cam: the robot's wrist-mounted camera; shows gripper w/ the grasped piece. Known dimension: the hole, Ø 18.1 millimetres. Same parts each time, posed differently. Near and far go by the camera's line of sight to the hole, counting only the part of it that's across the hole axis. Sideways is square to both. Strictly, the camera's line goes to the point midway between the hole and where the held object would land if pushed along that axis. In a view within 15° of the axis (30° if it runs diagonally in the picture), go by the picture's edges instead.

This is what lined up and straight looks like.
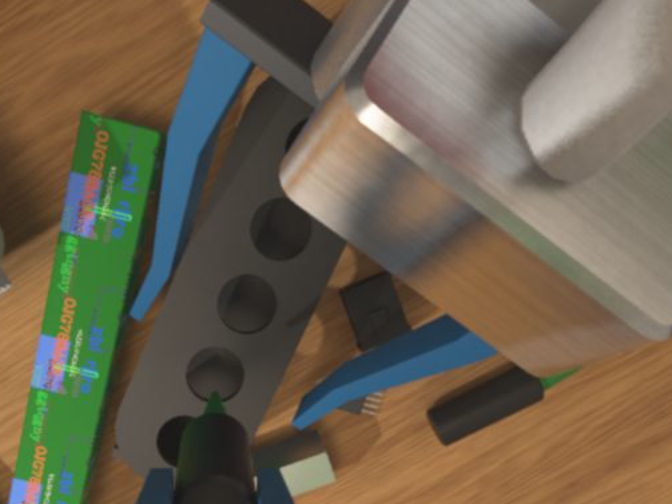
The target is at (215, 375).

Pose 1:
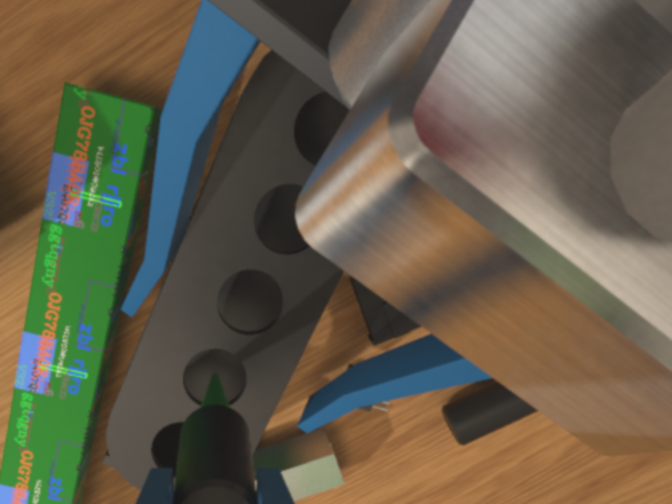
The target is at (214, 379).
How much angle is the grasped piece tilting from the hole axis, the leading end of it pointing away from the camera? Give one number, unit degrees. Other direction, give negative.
0
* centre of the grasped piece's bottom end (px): (215, 376)
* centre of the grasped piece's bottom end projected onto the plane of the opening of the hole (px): (215, 373)

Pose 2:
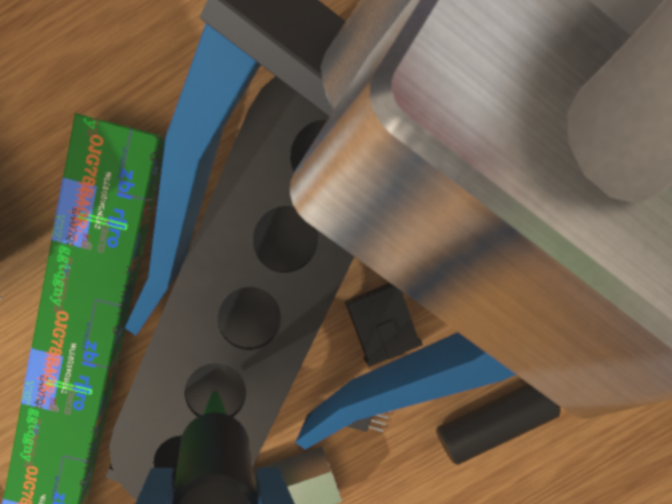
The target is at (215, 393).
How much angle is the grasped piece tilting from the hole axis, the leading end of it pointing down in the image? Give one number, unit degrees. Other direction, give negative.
0
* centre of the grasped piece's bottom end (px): (215, 394)
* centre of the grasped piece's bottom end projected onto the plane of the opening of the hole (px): (215, 386)

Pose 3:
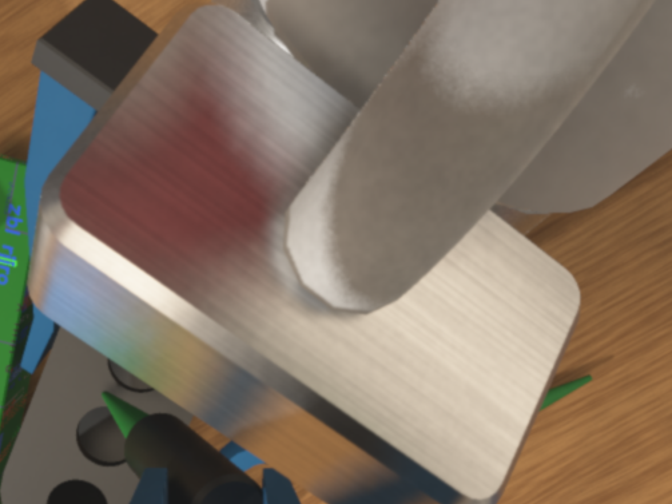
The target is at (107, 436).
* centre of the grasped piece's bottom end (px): (105, 394)
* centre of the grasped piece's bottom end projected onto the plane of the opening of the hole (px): (106, 391)

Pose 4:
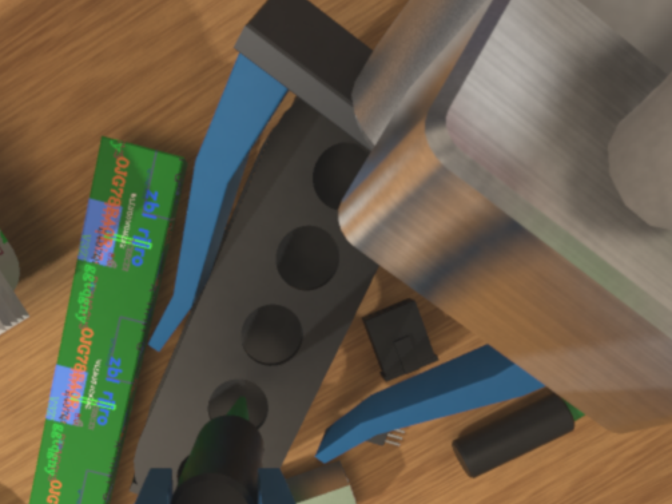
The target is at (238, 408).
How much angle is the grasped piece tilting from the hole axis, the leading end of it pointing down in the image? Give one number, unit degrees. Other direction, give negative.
0
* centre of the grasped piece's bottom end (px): (242, 399)
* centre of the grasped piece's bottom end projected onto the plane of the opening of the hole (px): (240, 389)

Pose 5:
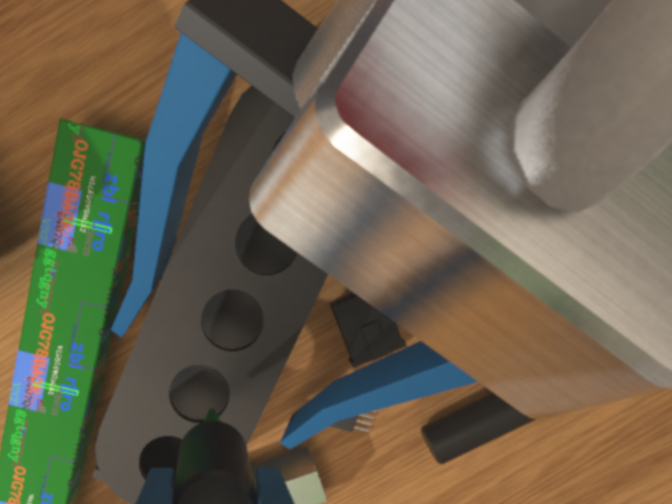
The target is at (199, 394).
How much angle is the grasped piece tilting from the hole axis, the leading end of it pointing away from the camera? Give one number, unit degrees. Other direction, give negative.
4
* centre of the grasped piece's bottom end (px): (211, 412)
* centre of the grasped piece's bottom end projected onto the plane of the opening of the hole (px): (212, 400)

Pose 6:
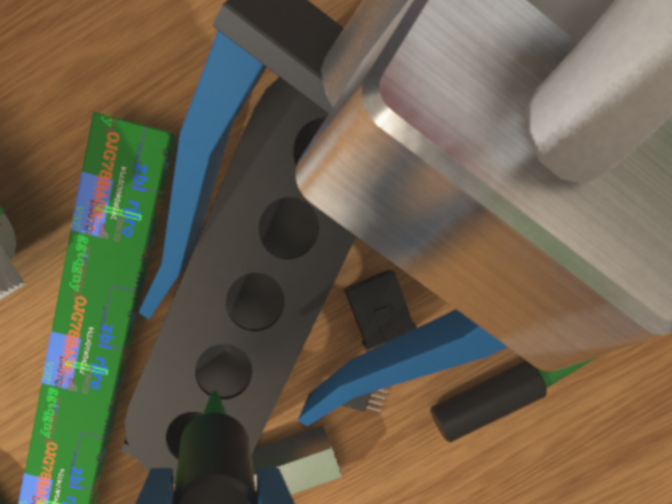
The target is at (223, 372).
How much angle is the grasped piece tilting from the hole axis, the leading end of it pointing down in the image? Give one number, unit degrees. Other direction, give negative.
0
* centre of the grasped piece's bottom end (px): (214, 394)
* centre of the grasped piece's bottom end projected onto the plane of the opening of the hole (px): (214, 372)

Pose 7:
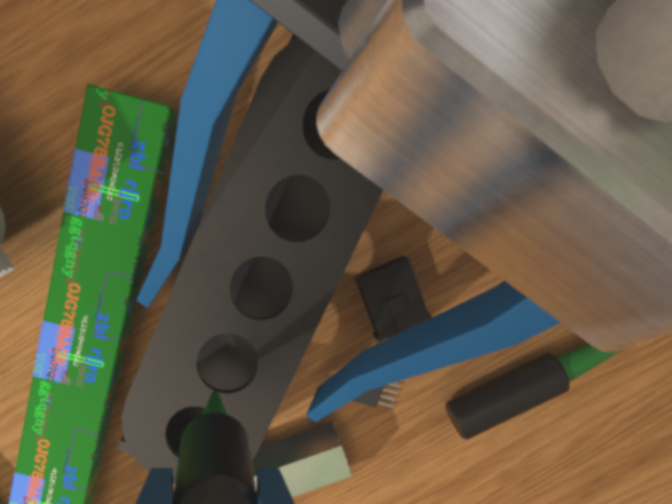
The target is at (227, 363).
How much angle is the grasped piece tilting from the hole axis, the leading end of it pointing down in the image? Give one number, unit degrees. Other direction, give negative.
0
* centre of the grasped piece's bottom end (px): (215, 394)
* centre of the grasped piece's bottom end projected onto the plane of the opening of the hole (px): (215, 383)
